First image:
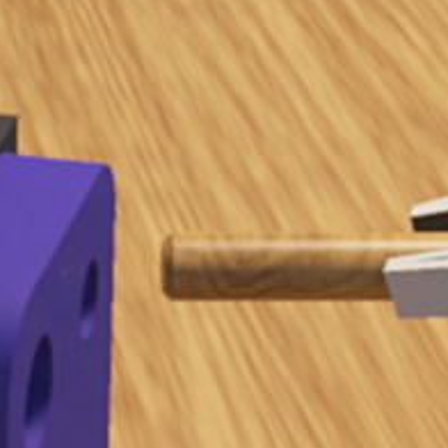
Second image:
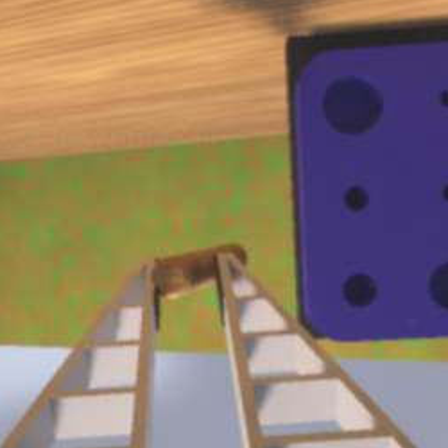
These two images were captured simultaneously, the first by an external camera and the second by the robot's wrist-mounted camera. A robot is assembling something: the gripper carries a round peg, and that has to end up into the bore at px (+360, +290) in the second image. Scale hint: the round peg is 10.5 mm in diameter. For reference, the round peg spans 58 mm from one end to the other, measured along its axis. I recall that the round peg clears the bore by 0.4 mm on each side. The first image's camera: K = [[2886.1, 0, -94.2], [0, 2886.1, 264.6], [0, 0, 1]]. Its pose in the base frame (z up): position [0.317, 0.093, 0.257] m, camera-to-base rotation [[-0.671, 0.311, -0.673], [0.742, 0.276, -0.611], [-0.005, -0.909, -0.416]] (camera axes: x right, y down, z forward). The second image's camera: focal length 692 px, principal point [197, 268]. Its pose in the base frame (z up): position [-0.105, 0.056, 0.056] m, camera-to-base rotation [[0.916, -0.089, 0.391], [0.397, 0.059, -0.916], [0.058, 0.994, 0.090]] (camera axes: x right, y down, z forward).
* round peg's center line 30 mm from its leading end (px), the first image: [359, 267]
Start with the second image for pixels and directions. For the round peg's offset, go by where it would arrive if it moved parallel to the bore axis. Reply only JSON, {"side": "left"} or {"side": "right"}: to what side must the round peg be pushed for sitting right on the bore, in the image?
{"side": "right"}
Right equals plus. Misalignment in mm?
-41.8 mm
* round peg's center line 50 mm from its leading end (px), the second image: [180, 274]
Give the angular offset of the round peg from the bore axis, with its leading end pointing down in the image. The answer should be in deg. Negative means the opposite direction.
-1
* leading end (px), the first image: [162, 266]
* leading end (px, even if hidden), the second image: [233, 258]
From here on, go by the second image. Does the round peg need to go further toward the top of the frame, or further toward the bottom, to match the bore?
Further toward the bottom
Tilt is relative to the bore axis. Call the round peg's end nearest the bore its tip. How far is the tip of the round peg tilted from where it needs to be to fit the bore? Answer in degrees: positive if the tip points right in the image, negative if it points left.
+16°
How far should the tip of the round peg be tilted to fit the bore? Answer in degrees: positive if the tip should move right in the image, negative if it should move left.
-16°
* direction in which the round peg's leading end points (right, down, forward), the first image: [-1.00, 0.00, 0.00]
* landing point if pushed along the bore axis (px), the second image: [233, 258]
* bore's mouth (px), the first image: [89, 298]
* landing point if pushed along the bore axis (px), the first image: [145, 264]
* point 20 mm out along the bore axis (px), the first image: [232, 315]
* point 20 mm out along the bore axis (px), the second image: [372, 298]
